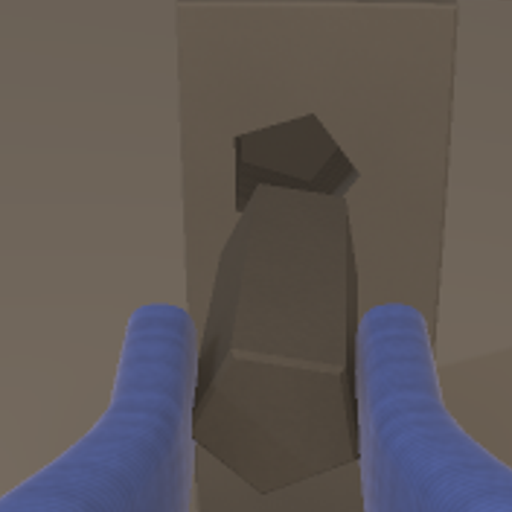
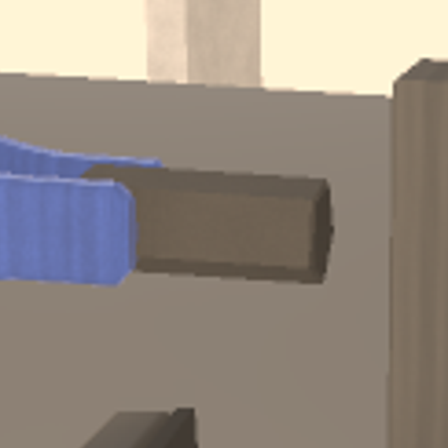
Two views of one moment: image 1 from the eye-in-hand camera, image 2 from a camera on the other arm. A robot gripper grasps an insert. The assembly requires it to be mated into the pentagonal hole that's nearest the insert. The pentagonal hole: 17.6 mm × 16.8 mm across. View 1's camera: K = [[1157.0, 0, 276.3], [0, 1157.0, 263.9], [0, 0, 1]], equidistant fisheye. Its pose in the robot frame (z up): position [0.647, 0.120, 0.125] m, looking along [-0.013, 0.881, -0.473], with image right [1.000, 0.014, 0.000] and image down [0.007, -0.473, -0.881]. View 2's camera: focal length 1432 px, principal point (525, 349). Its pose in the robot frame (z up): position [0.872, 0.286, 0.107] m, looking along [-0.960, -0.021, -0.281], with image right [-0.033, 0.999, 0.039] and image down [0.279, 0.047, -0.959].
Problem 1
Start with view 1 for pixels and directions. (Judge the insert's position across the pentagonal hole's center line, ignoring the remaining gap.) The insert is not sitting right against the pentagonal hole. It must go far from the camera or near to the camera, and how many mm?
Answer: Near to the camera, by 3.4 mm.
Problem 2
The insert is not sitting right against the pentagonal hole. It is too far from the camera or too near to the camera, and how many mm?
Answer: Too far from the camera, by 3.4 mm.
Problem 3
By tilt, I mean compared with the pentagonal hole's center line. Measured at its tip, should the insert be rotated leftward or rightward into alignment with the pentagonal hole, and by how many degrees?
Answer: Leftward, 2°
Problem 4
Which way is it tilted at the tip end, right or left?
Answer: right
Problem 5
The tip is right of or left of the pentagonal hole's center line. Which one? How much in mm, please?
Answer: right, 0.2 mm
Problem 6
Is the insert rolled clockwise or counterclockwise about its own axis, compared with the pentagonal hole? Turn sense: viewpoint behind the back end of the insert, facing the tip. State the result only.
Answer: clockwise
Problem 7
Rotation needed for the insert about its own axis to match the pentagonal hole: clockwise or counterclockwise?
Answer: counterclockwise
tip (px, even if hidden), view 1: (292, 241)
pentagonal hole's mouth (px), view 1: (291, 174)
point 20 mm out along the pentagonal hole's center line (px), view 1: (291, 243)
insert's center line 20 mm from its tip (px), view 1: (285, 322)
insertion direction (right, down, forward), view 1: [0.01, -0.47, 0.88]
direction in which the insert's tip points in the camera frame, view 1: [0.05, -0.46, 0.89]
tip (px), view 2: (323, 232)
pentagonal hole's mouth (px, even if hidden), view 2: (405, 215)
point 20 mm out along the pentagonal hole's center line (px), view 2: (281, 210)
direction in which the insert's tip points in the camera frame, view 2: [1.00, 0.07, -0.05]
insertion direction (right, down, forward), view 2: [1.00, 0.05, -0.02]
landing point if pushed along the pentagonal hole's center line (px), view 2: (405, 236)
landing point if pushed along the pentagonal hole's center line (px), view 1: (292, 197)
